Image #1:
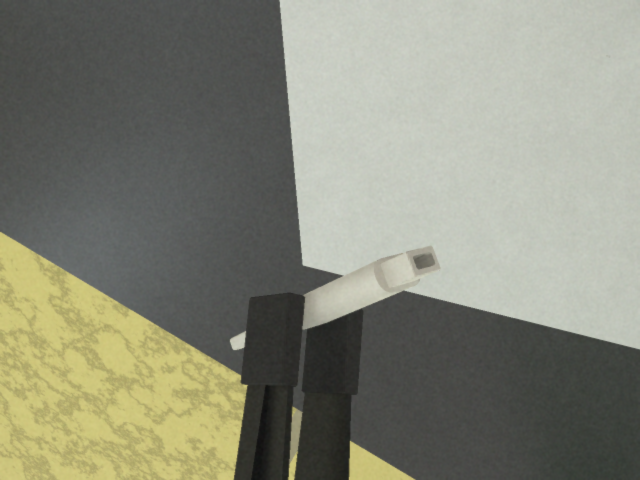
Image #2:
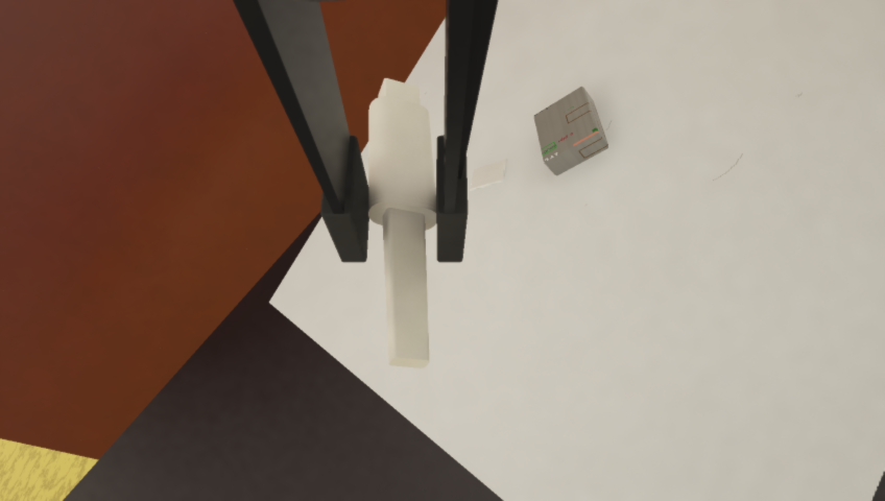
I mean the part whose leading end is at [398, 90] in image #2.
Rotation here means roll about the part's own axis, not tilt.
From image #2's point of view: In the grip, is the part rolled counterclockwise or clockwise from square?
clockwise

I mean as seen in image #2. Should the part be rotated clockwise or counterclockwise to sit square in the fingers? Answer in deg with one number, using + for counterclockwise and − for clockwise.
21
